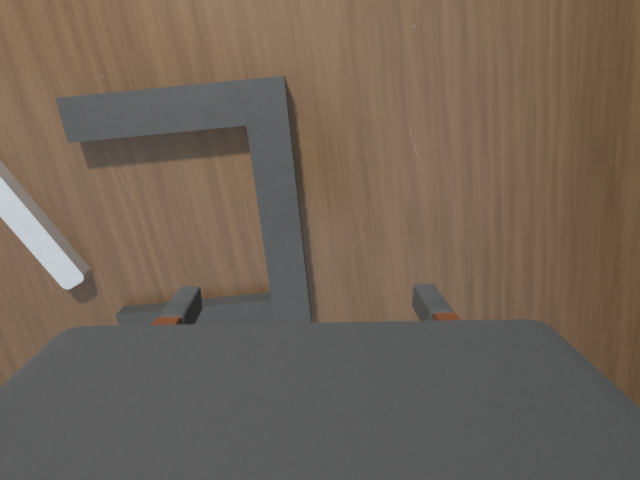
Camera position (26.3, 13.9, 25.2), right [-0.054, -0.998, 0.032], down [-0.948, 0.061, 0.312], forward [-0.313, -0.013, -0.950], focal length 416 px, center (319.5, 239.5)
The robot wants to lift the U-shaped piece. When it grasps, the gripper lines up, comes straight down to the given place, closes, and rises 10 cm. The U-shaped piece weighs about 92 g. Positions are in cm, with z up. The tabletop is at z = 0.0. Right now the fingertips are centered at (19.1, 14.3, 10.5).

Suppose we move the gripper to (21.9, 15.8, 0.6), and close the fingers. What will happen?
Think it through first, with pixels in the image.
Open fingertips: (208, 184) and (346, 183)
Their height above the table: 0.6 cm
Way in: clear.
The fingers overlap it by 0.6 cm from their tips.
Width at the pads: 2.4 cm
Once gripped, the pads press on it about 5° from head-on.
Weight: about 92 g
Center of mass: (223, 219), 4.0 cm horizontally from the middle of where it's gripped
The pads can hold that.
Answer: It's held firmly, and lifts cleanly.

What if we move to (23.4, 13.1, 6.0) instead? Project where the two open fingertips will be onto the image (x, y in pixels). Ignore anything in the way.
(237, 169) and (415, 168)

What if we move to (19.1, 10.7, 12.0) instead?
(291, 310) and (519, 306)
